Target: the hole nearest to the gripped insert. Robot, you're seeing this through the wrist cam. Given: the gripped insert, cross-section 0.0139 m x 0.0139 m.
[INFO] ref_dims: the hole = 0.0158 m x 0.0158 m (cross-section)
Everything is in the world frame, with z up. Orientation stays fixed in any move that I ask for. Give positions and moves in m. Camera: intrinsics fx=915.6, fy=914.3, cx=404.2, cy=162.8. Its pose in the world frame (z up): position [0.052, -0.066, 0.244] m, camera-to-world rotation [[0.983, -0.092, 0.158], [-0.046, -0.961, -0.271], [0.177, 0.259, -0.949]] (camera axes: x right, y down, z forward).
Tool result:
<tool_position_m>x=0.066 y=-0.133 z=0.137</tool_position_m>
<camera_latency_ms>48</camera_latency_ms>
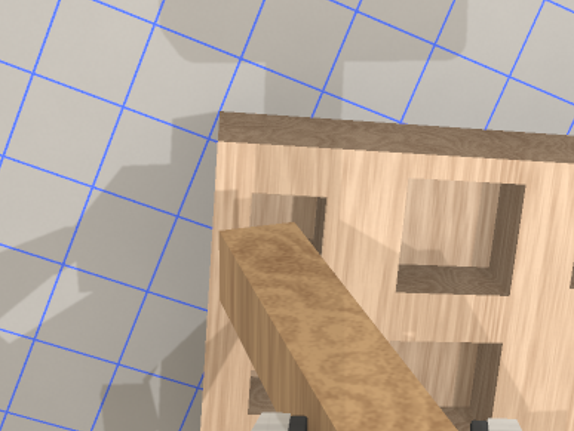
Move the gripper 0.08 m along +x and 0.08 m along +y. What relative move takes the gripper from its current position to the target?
x=0.080 y=0.080 z=0.000

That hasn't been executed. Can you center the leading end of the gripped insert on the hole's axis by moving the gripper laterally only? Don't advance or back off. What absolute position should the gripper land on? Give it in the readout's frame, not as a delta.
x=0.073 y=-0.138 z=0.137
